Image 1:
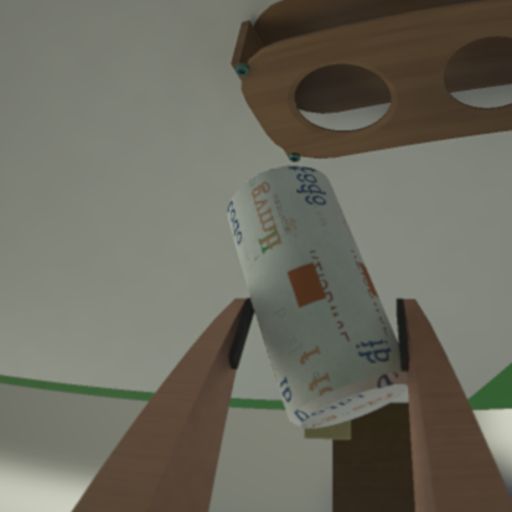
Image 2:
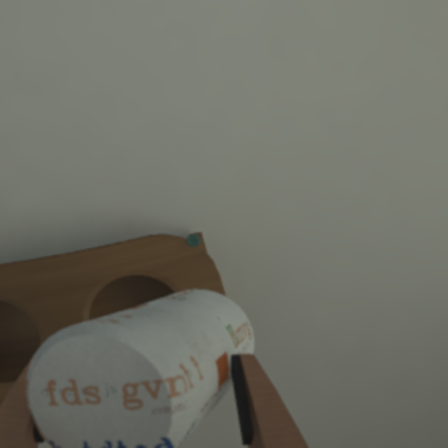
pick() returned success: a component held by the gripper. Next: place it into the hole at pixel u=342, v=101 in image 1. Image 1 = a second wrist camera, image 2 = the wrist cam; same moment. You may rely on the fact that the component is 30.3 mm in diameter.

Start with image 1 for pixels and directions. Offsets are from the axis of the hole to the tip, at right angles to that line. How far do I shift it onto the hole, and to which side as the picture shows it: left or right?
17 mm to the right
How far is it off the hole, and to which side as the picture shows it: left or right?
17 mm to the left
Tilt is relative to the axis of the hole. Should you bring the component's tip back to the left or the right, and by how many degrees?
The right, 20°
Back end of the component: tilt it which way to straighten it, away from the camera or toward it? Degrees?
Away from the camera, 3°
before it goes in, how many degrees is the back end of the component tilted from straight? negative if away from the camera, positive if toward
+3°
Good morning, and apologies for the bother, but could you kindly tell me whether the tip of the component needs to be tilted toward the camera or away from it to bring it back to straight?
Toward
